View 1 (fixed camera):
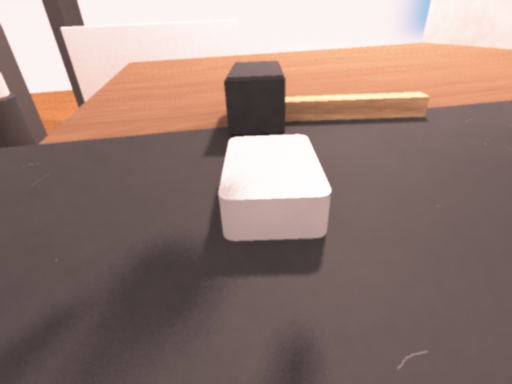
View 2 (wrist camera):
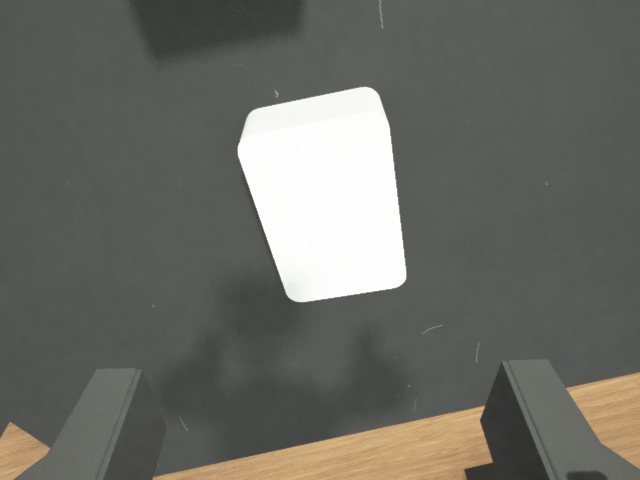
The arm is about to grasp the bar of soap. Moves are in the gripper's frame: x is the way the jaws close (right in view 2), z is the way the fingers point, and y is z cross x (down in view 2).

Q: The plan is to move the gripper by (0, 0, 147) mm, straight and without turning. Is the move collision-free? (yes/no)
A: no

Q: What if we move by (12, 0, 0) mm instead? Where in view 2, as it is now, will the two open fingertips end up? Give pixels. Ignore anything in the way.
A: (209, 398) and (542, 391)
